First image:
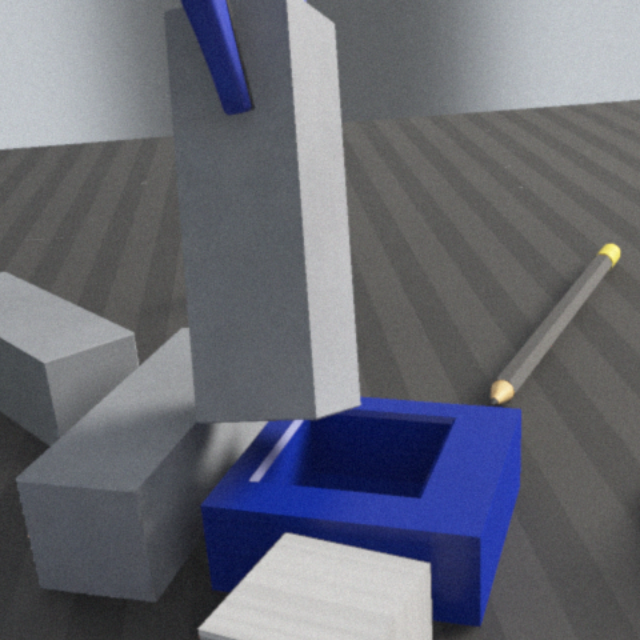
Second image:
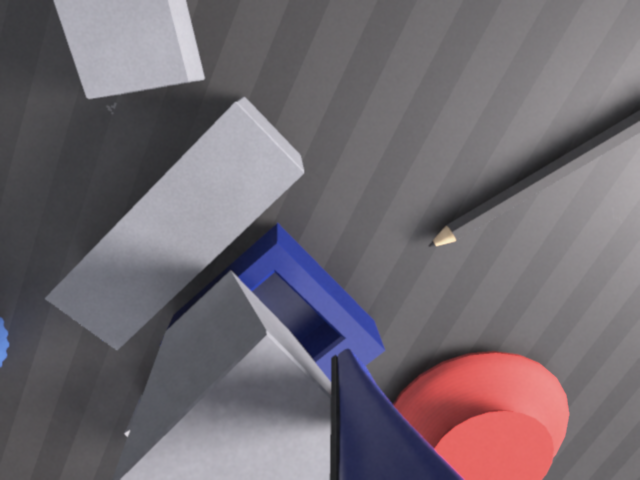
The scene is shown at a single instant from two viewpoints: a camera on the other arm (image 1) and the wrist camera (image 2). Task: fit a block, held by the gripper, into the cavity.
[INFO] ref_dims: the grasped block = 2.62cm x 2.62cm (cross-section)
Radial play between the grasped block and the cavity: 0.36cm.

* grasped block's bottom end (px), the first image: x=281, y=414
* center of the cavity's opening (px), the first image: x=357, y=447
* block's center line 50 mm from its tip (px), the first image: x=263, y=174
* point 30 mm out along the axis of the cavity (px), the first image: x=350, y=315
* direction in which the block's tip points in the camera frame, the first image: [0.07, 1.00, 0.07]
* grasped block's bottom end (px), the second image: x=228, y=329
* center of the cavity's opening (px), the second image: x=272, y=337
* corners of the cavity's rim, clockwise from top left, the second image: x=200, y=336, x=274, y=273, x=341, y=338, x=270, y=394
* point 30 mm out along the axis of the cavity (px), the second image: x=270, y=398
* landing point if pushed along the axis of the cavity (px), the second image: x=231, y=316
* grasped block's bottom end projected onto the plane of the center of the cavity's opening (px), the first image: x=285, y=449

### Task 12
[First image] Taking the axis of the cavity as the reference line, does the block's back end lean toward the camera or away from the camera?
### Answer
away

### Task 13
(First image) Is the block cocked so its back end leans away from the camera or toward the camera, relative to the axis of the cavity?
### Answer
away

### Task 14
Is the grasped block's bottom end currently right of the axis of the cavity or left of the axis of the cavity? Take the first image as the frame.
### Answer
left

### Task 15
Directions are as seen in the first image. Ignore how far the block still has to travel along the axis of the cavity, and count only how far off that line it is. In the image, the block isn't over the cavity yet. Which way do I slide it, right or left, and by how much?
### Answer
Right, 16 mm

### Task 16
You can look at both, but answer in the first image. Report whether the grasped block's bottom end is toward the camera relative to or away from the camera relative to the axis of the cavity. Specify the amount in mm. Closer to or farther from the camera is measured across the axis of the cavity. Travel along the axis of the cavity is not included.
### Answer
away, 2 mm

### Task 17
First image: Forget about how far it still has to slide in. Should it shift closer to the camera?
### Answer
Yes
